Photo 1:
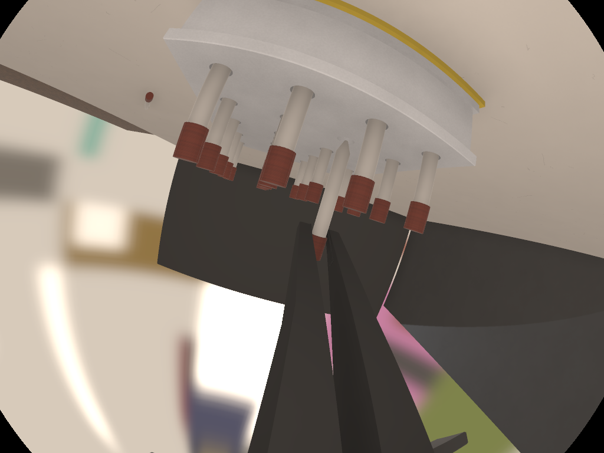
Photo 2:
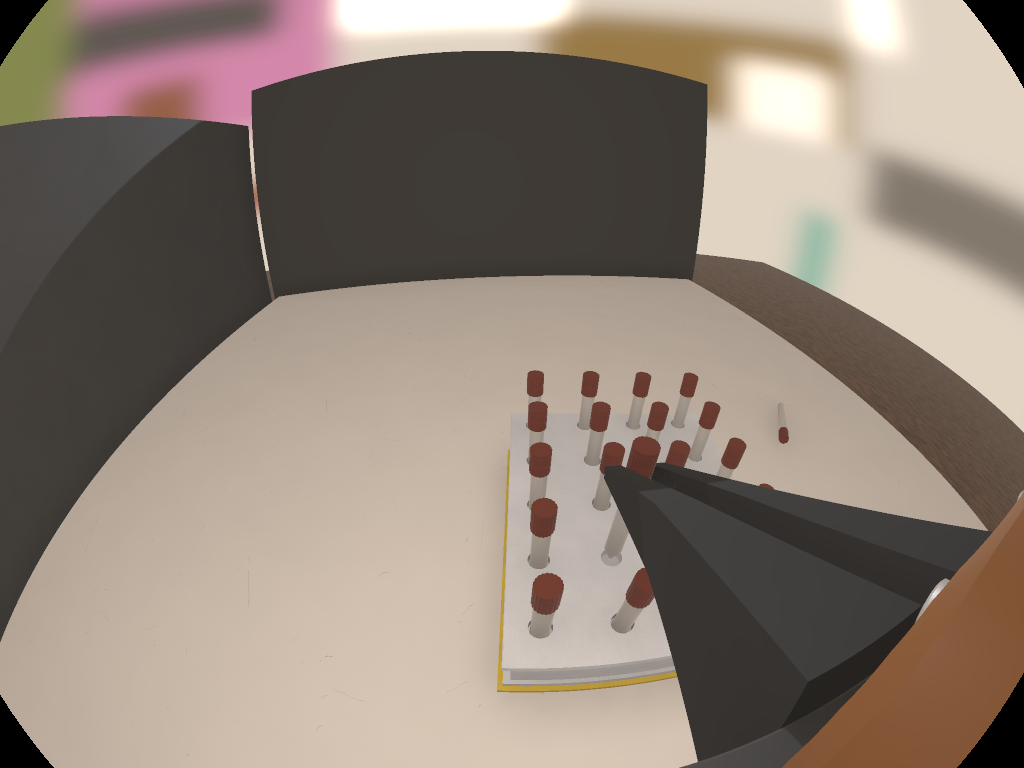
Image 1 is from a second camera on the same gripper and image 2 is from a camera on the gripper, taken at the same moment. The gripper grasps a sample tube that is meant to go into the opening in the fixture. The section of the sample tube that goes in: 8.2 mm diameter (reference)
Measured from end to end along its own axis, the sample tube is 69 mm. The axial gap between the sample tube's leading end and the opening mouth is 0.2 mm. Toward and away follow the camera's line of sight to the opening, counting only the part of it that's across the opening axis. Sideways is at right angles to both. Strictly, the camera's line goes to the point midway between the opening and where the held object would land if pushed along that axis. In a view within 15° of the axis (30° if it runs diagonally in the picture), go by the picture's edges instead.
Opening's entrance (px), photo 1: (345, 140)
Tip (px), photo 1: (346, 141)
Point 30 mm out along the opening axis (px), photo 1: (331, 189)
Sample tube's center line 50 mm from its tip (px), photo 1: (321, 224)
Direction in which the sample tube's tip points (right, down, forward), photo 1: [0.29, -0.95, -0.09]
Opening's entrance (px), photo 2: (611, 557)
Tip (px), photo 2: (610, 556)
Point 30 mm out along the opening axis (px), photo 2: (625, 518)
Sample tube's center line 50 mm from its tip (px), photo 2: (635, 484)
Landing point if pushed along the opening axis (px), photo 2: (610, 556)
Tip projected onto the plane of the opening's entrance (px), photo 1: (346, 140)

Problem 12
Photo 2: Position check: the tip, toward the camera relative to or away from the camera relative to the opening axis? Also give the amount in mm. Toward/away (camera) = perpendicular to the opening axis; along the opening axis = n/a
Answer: 0 mm

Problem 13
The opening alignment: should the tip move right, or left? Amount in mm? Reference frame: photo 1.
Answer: 0 mm

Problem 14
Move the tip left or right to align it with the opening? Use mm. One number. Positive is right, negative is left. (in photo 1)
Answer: 0
